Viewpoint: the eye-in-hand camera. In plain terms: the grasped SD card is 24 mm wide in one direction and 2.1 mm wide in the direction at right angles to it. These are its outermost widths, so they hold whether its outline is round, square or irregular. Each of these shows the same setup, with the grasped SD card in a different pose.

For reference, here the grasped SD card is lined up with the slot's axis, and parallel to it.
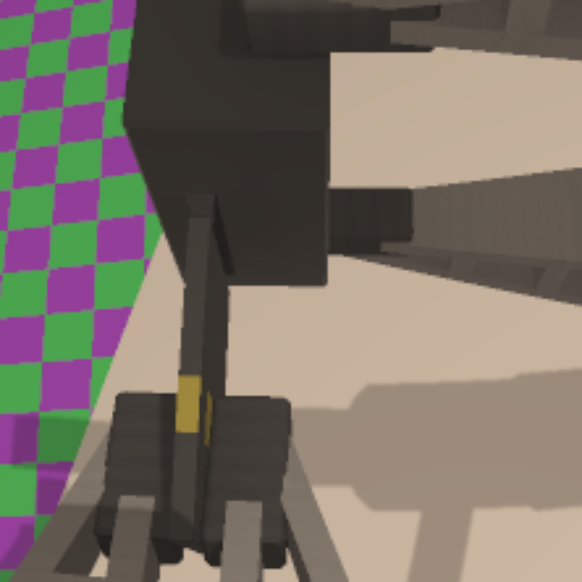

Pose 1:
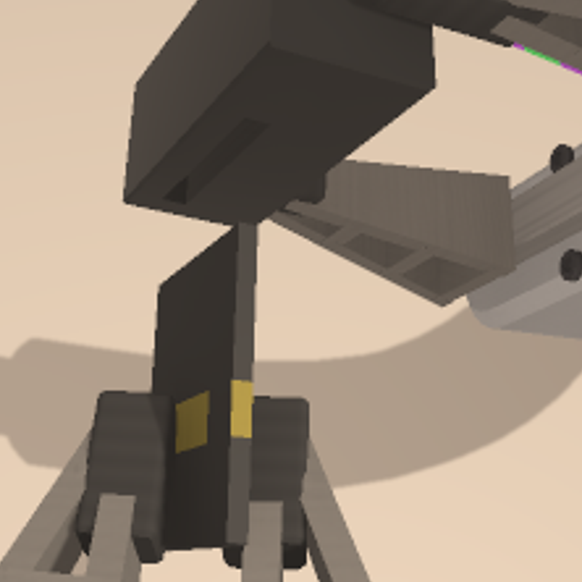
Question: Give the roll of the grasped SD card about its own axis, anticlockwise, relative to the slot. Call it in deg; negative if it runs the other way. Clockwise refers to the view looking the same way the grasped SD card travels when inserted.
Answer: 0

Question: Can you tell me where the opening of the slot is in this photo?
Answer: [212, 165]

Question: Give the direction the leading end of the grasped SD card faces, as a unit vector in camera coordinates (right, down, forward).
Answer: [0.02, -0.85, 0.52]

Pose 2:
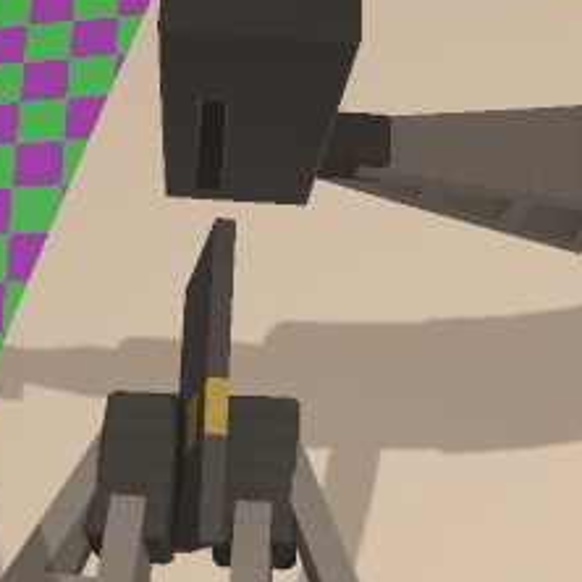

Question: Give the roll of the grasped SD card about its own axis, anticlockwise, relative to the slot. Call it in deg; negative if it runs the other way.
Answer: -7

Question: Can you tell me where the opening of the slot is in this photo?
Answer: [210, 149]

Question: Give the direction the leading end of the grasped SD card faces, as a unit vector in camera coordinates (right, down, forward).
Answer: [0.02, -0.85, 0.52]

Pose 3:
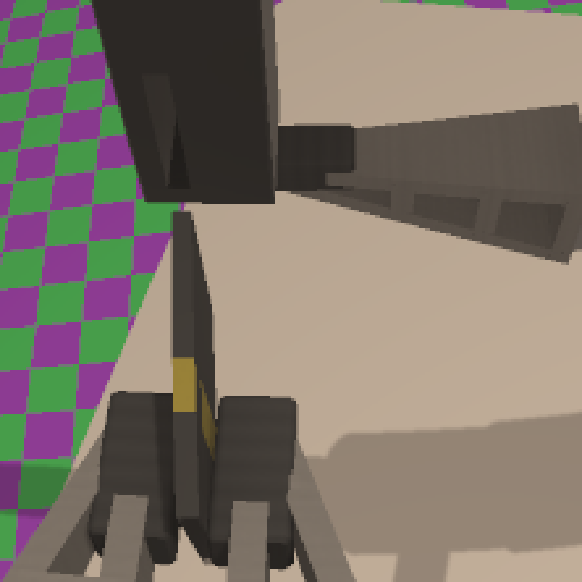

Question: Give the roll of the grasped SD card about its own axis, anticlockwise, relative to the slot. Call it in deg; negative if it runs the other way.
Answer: 0

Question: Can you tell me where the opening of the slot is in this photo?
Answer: [167, 136]

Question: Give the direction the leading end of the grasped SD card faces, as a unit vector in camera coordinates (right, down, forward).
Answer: [-0.07, -0.77, 0.63]

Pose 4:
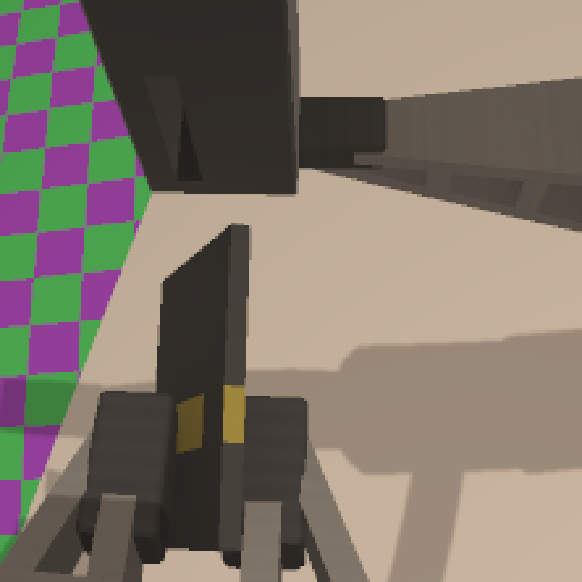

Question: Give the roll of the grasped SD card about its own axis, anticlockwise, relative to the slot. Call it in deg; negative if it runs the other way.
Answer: -25

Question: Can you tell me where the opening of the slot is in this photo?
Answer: [176, 134]

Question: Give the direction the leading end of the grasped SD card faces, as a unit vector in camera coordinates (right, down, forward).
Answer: [0.02, -0.88, 0.48]

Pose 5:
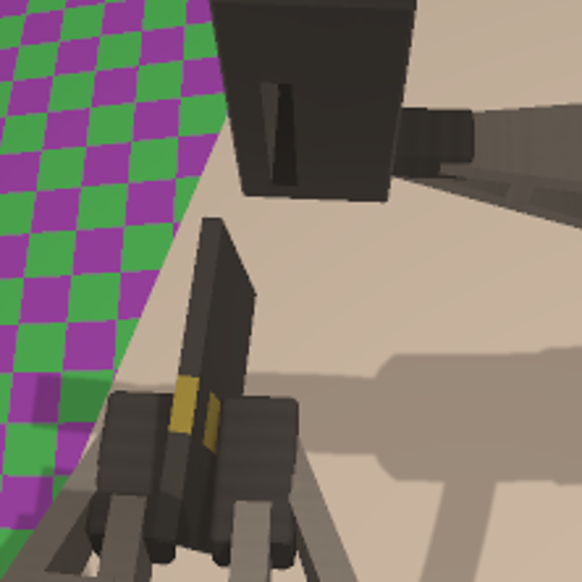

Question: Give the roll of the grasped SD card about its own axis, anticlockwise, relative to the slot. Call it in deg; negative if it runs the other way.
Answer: 5

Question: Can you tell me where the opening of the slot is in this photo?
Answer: [280, 139]

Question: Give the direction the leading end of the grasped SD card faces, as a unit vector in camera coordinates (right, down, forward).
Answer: [0.11, -0.85, 0.51]

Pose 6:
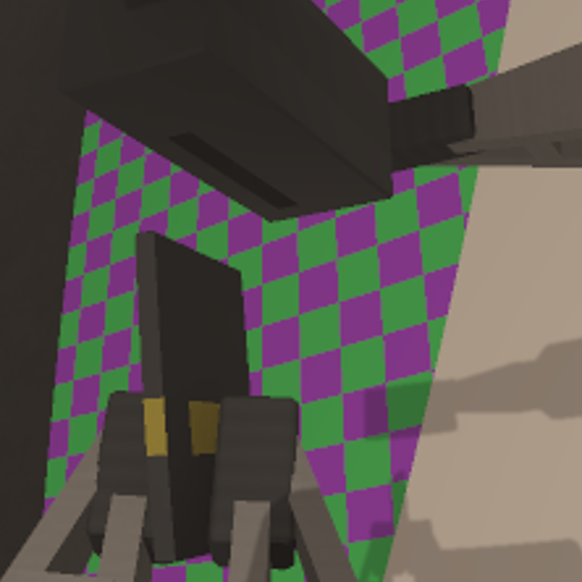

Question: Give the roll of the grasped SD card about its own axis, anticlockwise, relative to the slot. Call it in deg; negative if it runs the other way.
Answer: -11

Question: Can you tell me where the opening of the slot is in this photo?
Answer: [238, 174]

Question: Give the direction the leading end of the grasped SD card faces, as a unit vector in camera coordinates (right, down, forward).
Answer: [-0.09, -0.91, 0.40]

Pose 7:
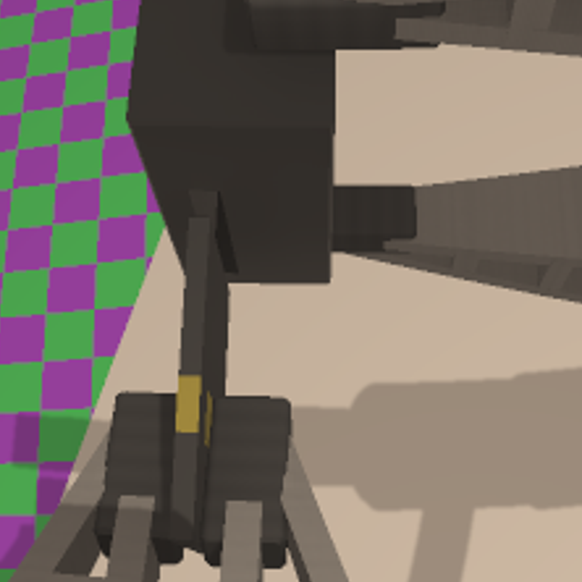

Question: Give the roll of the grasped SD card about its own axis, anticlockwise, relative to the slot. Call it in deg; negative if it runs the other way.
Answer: 0

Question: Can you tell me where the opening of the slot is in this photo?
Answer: [216, 236]

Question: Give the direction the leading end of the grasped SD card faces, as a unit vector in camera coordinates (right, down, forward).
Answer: [0.02, -0.85, 0.52]
